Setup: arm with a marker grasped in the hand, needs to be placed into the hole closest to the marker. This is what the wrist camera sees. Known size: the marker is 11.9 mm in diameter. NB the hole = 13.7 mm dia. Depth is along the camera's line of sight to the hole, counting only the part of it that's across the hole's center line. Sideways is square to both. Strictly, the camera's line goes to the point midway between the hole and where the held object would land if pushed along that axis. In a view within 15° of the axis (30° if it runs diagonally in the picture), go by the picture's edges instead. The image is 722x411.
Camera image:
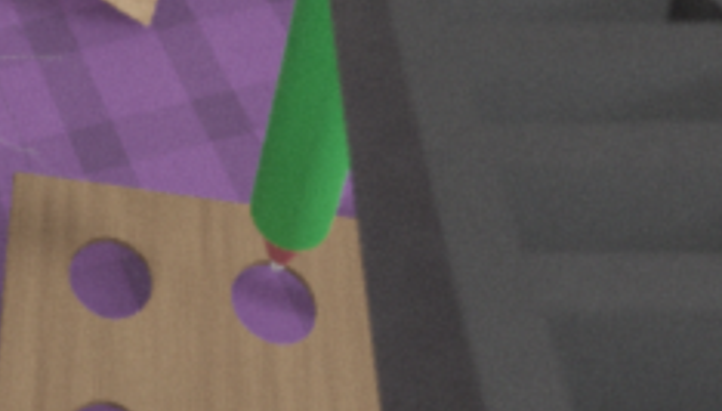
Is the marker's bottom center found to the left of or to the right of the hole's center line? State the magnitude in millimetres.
Left, 1.5 mm
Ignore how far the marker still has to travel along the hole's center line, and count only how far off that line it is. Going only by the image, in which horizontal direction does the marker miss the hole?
Leftward
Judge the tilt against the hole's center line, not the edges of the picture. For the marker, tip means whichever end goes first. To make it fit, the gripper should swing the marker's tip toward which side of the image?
Left
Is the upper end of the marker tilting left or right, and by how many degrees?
Left, 3 degrees
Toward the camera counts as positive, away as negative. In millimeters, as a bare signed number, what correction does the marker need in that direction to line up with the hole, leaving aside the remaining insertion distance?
-0.8
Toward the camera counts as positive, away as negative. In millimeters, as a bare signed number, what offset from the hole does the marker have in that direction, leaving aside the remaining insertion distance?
0.8
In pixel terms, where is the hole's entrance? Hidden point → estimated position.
[274, 301]
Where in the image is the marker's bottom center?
[275, 267]
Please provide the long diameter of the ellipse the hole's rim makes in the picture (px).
94 px
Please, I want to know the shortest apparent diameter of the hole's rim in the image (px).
76 px
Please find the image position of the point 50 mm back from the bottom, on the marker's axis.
[325, 77]
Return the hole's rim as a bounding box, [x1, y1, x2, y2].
[231, 259, 317, 344]
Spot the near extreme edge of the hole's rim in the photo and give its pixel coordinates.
[260, 338]
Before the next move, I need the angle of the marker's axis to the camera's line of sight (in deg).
30°
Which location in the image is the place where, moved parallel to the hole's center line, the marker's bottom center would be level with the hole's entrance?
[263, 301]
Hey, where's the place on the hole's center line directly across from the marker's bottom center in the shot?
[286, 267]
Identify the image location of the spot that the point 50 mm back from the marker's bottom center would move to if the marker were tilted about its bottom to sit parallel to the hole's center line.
[343, 81]
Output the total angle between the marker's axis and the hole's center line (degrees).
3°
